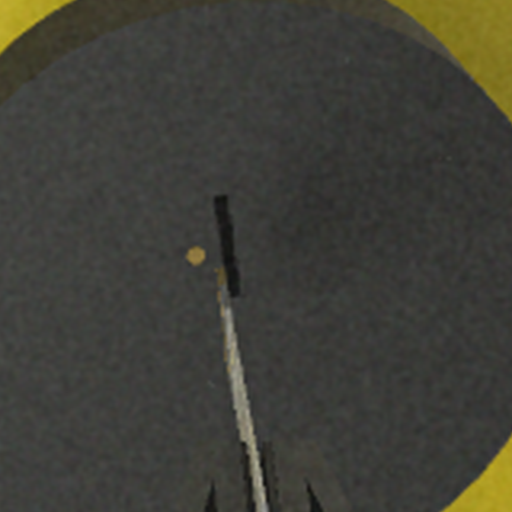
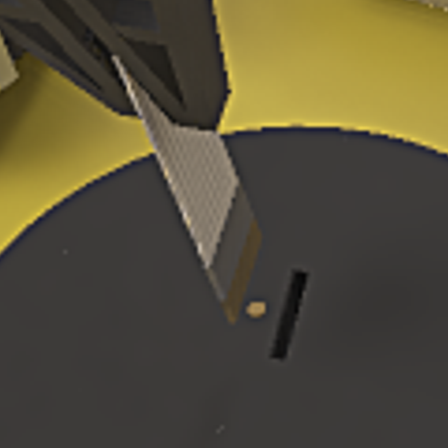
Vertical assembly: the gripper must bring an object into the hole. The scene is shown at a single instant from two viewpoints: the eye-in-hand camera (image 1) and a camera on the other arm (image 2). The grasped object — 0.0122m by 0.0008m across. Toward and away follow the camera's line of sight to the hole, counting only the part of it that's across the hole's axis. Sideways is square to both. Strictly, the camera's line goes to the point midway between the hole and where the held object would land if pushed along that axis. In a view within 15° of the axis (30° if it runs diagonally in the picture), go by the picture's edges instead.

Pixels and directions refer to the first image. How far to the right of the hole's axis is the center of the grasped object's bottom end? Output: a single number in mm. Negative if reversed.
-2.9
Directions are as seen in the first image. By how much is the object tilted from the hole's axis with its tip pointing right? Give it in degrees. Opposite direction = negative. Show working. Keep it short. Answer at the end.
Tip at [225, 317]
30 mm back along its center line: [251, 461]
If it were straight, that would be at [270, 457]
The difference has a component of 19.8 px left
At about 10.61 px/mm, that's 19.8 / 10.61 = 1.9 mm
Its tail end leans asin(1.9 / 30) = 4° that way, so its tip points right
So: 4
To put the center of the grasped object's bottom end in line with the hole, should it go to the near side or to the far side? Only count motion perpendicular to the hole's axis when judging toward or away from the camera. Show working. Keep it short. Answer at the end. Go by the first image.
The first image: tip at [225, 317], hole at [229, 248]
The second image: tip at [245, 279], hole at [290, 313]
Let g be the gap along the axis, d the offset away from the first image's camera, and s the offset to the right in the first image
s ≈ -2.9 mm
In the first image it looks 7.0 mm out along the axis: 0.43 g + 0.9 d + 0.02 s = 7.0
In the second image it looks 4.9 mm out along the axis: 0.63 g - 0.75 d - 0.21 s = 4.9
Solving: g = 10.3 mm, d = 2.9 mm
So: near side
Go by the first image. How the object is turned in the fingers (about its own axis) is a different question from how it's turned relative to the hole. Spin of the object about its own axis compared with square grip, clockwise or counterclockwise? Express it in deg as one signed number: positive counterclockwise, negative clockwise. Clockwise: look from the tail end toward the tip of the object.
8
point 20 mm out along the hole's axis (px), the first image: [257, 325]
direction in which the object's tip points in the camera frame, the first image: [0.00, -0.45, 0.89]
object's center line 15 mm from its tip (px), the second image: [209, 192]
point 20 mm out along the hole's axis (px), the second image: [256, 203]
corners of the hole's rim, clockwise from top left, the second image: [294, 269], [308, 270], [285, 358], [271, 357]
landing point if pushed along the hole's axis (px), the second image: [263, 334]
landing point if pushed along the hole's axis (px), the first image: [212, 277]
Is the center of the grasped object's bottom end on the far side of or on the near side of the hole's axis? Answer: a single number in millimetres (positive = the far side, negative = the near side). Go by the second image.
-2.0
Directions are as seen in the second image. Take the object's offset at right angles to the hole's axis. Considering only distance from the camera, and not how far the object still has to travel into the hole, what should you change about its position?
Move it farther from the camera
